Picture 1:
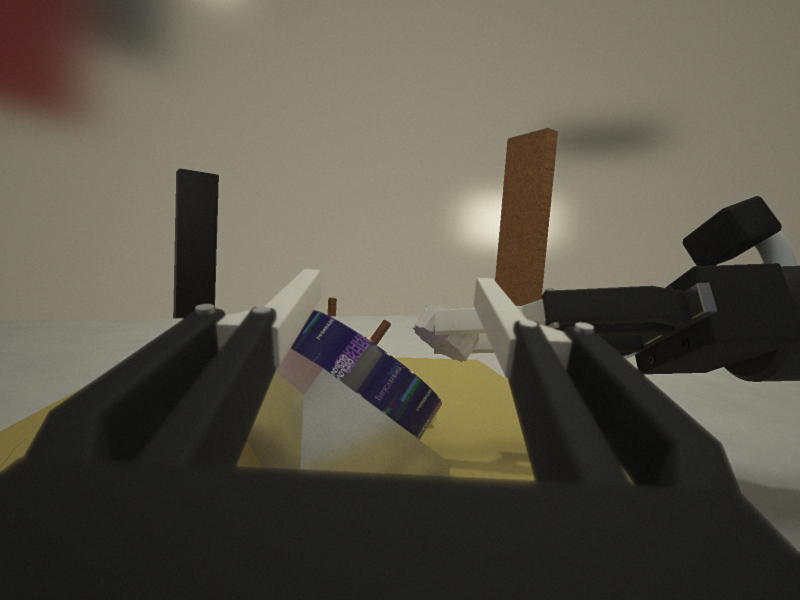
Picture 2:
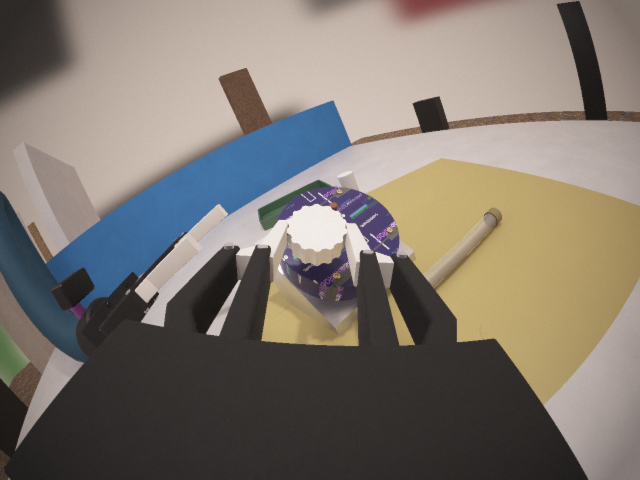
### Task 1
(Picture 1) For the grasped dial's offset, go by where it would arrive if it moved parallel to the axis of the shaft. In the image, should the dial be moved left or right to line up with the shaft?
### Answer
Left

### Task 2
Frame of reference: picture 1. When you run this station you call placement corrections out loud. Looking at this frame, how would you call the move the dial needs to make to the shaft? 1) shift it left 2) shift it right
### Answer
1

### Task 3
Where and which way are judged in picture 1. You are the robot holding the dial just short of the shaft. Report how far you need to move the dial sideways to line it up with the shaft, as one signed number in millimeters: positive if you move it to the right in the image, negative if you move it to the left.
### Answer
-31.5 mm

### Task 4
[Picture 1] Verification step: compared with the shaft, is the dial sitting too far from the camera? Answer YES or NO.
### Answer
NO

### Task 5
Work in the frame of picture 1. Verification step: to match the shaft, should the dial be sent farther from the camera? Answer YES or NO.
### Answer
YES
